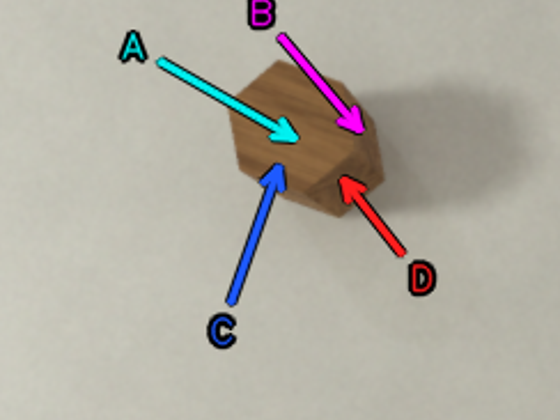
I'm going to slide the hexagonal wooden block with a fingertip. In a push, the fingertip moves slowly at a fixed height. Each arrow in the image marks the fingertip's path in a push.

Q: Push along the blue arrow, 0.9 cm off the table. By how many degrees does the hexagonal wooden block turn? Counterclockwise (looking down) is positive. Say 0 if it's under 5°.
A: -14
